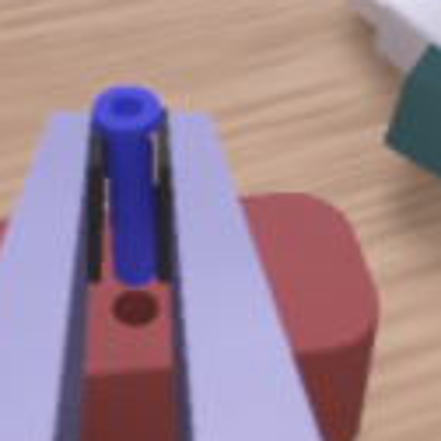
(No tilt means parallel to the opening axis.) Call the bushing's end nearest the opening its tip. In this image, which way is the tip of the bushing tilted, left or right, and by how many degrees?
Right, 2 degrees
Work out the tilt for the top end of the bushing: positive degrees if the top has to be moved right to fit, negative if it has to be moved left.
+2°
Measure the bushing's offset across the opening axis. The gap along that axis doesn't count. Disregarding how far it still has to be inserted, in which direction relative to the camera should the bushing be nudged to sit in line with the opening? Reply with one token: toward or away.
away
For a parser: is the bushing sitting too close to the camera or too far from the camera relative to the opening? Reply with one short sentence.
It is too close to the camera.
